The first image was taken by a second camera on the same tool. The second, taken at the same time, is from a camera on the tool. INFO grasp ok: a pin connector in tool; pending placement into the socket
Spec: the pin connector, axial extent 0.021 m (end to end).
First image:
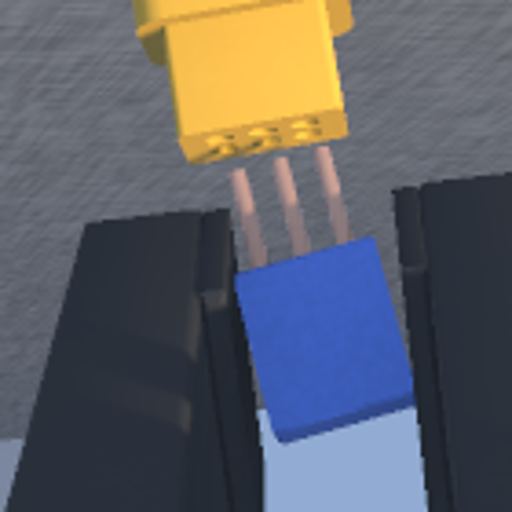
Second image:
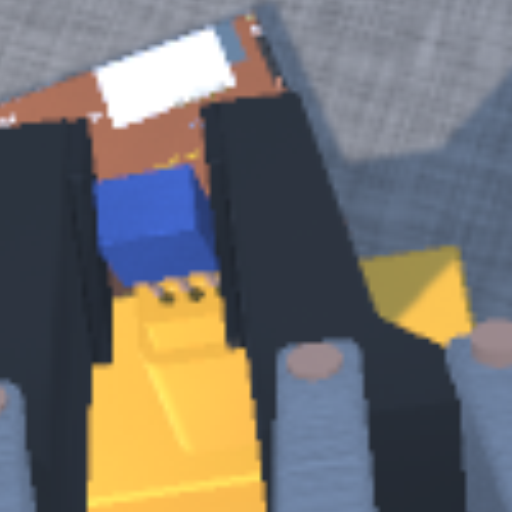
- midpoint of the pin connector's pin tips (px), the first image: [280, 165]
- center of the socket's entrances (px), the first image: [264, 136]
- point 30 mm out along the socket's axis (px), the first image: [324, 507]
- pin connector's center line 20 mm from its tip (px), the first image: [343, 404]
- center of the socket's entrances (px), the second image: [194, 278]
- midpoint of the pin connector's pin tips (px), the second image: [185, 274]
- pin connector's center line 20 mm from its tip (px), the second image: [146, 208]
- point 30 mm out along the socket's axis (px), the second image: [161, 174]
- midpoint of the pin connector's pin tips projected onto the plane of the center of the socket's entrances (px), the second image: [188, 282]
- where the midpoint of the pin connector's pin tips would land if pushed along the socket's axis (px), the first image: [274, 134]

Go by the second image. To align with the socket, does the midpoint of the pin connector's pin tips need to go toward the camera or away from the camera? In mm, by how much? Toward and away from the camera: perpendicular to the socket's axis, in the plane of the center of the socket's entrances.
away, 0.1 mm

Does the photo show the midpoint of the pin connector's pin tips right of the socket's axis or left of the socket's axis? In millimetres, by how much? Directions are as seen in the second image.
left, 0.9 mm

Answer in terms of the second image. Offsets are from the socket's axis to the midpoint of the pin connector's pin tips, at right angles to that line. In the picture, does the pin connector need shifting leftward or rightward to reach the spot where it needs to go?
It needs shifting rightward.

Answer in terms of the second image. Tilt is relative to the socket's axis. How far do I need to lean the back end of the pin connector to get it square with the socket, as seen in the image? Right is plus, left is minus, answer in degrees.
5°
